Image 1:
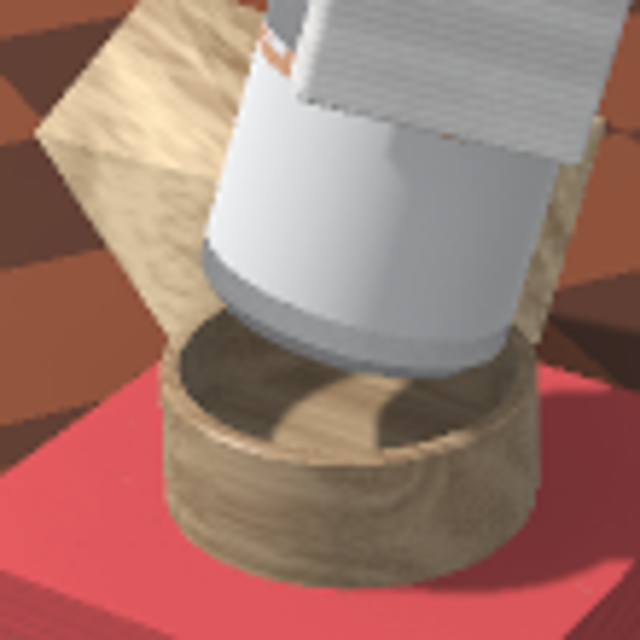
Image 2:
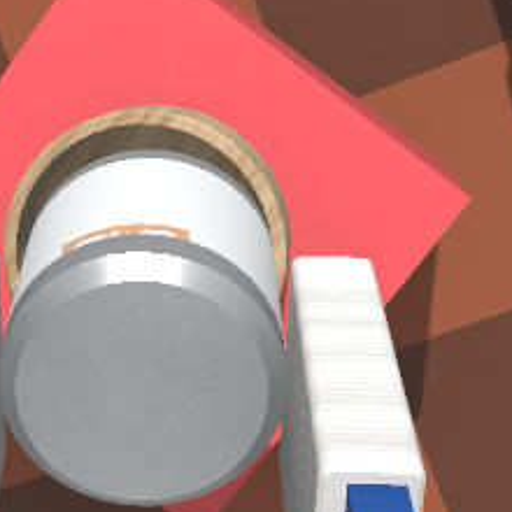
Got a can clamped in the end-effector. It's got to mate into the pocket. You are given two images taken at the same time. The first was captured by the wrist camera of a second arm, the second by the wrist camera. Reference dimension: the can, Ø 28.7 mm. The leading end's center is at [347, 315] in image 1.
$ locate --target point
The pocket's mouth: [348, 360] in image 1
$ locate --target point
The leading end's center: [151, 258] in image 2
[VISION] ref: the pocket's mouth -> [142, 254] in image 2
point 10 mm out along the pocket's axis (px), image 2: [130, 266]
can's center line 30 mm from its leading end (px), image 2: [142, 385]
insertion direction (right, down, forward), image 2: [0.12, -0.17, 0.98]
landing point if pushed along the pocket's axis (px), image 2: [155, 254]
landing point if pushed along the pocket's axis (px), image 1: [347, 352]

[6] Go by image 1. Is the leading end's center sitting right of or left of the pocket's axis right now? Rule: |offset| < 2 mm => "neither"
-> neither

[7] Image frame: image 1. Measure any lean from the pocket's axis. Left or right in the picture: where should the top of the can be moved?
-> Left

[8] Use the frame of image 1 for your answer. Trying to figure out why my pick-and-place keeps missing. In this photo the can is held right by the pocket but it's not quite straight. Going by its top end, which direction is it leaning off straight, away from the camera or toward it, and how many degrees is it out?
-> Away from the camera, 6.8°

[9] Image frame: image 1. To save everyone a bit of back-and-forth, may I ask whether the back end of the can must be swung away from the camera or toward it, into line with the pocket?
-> Toward

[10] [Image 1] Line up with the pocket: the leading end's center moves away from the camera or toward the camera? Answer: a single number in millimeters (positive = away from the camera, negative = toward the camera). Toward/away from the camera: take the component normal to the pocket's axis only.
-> -1.6
